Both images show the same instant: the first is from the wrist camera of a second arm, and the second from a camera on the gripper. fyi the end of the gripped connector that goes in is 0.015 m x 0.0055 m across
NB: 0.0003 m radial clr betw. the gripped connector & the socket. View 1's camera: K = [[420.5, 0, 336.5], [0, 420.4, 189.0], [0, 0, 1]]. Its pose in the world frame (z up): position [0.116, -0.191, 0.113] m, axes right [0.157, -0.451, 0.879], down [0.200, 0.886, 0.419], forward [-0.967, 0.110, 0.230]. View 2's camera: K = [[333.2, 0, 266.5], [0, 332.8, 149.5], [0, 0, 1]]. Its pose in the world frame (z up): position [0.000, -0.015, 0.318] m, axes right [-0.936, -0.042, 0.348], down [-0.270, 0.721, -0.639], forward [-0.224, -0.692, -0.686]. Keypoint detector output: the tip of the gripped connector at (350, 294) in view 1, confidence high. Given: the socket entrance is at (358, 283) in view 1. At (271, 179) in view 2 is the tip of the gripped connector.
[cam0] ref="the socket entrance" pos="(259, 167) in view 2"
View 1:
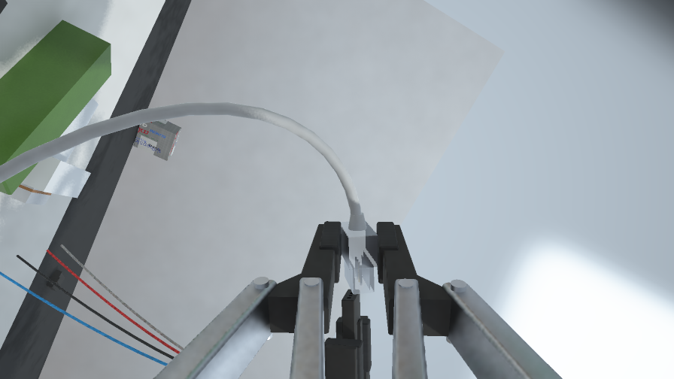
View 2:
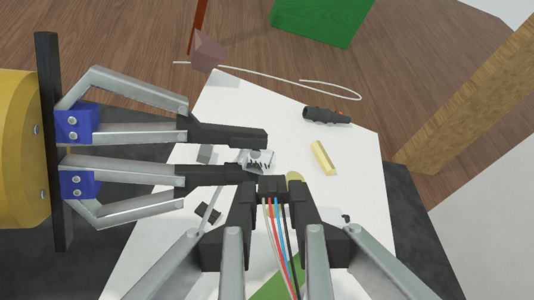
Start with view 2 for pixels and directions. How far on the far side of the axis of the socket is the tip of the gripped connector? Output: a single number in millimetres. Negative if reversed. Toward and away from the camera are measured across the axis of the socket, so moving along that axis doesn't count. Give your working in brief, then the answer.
View 2: tip at (271, 179), socket at (259, 167)
View 1: tip at (350, 294), socket at (358, 283)
Let g be the gap along the axis, d the offset away from view 2's camera, and s the offset to the right in view 2
s ≈ 4.6 mm
In view 2 it looks 8.4 mm out along the axis: 0.38 g + 0.92 d - 0.03 s = 8.4
In view 1 it looks 4.4 mm out along the axis: 0.91 g - 0.18 d - 0.38 s = 4.4
Solving: g = 7.9 mm, d = 6.0 mm
Answer: 6.0

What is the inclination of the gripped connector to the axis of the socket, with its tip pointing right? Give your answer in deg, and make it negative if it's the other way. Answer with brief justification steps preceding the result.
Tip at (271, 179)
20 mm back along its center line: (272, 194)
If it were straight, that would be at (277, 194)
The difference has a component of 4.9 px left
At about 1.97 px/mm, that's 4.9 / 1.97 = 2.5 mm
Its rear end leans asin(2.5 / 20) = 7° that way, so its tip points right
Answer: 7

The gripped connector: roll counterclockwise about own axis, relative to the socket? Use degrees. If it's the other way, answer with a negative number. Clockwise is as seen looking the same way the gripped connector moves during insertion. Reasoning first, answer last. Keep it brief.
Across its tip, its midline runs from (258, 179) to (285, 178)
Matched to the socket, that would run from (259, 174) to (284, 183)
So it's rolled about 22° counterclockwise
Answer: 22
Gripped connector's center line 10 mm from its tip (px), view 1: (351, 316)
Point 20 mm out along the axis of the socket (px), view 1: (359, 327)
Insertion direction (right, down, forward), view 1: [-0.03, -0.98, -0.21]
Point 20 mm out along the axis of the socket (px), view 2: (263, 181)
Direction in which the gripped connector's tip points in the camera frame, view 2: [0.00, -0.30, 0.95]
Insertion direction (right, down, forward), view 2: [-0.13, -0.32, 0.94]
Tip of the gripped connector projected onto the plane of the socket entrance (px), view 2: (270, 173)
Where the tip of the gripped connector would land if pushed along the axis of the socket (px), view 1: (350, 277)

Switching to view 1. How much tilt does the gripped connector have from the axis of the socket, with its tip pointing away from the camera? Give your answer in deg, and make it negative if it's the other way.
8
